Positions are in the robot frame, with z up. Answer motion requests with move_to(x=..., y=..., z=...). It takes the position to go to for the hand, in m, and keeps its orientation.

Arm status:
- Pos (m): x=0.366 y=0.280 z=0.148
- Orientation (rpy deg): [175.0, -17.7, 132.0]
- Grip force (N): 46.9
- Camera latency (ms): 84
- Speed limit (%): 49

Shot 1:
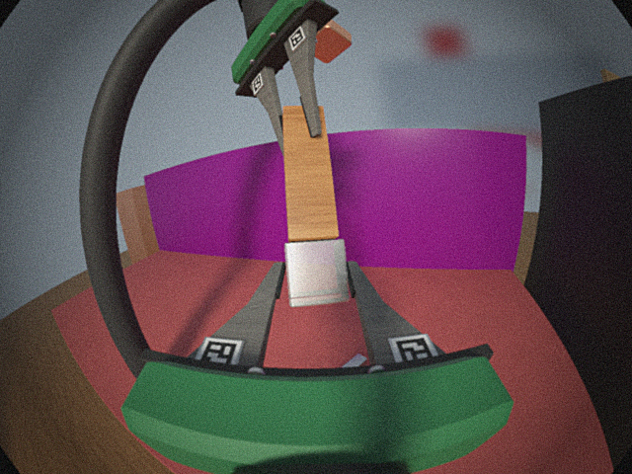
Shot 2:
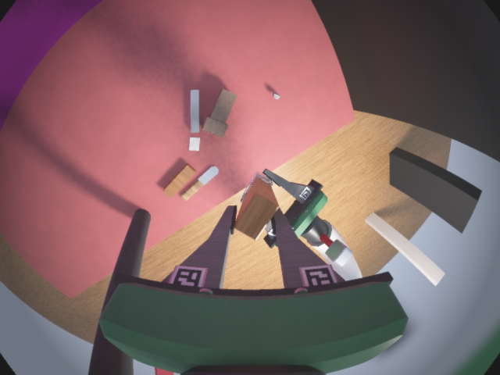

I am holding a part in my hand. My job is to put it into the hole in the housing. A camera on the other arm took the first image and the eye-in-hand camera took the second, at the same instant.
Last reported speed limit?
49%
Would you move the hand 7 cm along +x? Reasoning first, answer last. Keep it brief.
Now at x=0.366 y=0.280 z=0.148
Move by x=0.070 y=0.000 z=0.000
x: 0.366 + 0.070 = 0.436
y: 0.280 + 0.000 = 0.280
z: 0.148 + 0.000 = 0.148
Answer: move_to(x=0.436, y=0.280, z=0.148)
